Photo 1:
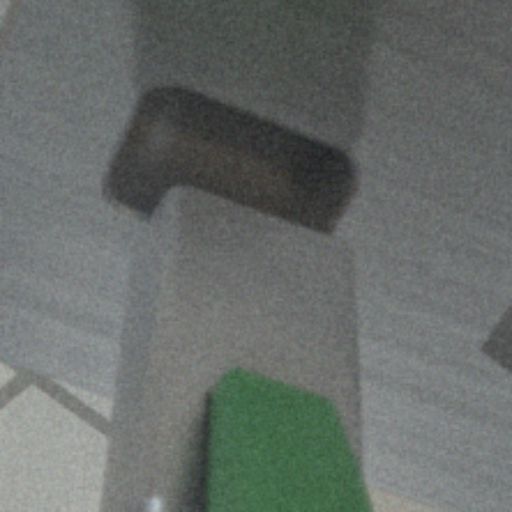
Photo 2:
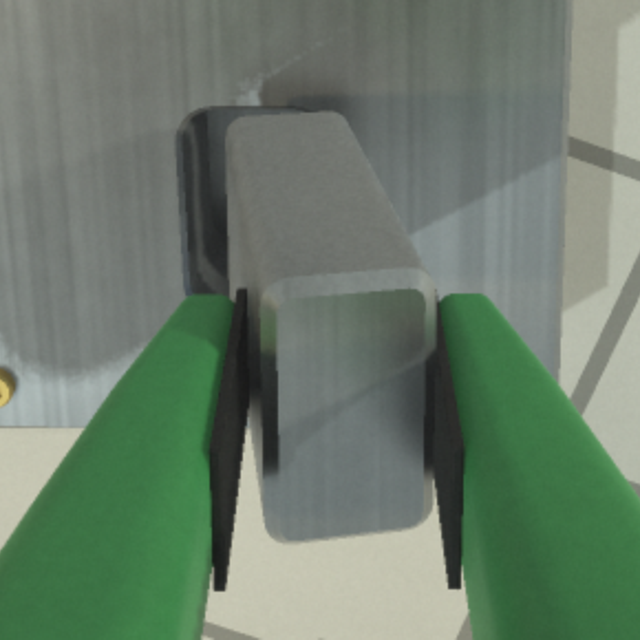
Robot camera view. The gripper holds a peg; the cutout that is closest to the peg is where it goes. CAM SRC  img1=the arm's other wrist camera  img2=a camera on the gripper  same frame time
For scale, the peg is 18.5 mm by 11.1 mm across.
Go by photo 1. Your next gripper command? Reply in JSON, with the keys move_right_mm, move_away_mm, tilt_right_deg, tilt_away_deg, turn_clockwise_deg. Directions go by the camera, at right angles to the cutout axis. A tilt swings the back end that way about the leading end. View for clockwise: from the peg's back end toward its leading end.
{"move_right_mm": -1.2, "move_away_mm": -4.3, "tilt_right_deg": 2, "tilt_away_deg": -12, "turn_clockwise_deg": -1}
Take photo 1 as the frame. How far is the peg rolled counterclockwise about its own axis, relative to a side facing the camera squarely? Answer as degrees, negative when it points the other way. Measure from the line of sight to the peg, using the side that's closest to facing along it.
-24
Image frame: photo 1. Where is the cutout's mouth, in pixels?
(230, 182)
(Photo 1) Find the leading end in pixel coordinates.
(243, 246)
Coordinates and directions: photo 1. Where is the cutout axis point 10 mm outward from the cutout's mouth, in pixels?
(230, 242)
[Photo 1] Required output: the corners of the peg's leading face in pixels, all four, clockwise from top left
(179, 183), (348, 244), (301, 304), (139, 249)
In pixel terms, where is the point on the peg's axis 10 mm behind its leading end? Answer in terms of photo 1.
(239, 330)
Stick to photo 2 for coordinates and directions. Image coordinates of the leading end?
(287, 207)
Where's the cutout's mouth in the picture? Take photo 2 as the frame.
(256, 215)
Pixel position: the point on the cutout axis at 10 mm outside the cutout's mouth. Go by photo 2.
(243, 267)
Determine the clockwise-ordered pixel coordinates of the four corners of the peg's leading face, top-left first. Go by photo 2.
(234, 123), (337, 117), (338, 288), (239, 296)
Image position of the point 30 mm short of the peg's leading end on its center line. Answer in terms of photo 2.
(342, 385)
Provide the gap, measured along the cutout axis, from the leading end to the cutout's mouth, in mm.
4 mm
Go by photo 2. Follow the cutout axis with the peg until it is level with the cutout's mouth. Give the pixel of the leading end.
(291, 187)
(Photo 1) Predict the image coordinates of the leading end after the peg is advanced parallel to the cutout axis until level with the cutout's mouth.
(243, 221)
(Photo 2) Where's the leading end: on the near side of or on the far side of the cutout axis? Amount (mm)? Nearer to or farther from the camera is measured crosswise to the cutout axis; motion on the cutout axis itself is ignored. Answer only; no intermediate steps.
Near side, 4 mm
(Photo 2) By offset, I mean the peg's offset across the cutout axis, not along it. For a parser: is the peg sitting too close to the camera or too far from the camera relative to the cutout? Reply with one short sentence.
It is too close to the camera.
